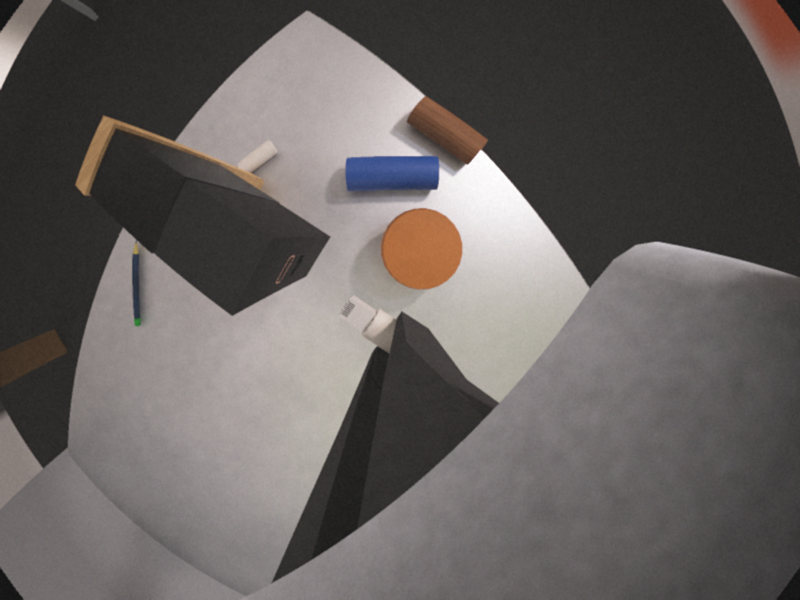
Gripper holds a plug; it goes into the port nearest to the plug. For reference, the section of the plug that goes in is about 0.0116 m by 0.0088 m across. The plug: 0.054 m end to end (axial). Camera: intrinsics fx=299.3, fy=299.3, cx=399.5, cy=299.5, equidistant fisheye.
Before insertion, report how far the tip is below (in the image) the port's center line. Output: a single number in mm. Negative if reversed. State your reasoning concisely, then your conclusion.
Tip at [345, 305], port at [296, 265]
Gap along the axis ≈ 31.9 mm
Pushed straight in, it lands at [293, 270]
Its miss has a component of 6.3 px down in the image
Scale that way ≈ 1.98 px/mm
Offset = 6.3 / 1.98 = 3.2 mm
So: 3.2
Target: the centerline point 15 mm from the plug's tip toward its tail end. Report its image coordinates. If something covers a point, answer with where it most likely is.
[370, 321]
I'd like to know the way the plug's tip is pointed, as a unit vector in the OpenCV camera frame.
[-0.81, -0.56, -0.16]
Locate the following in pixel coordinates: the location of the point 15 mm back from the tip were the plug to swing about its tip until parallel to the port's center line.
[370, 321]
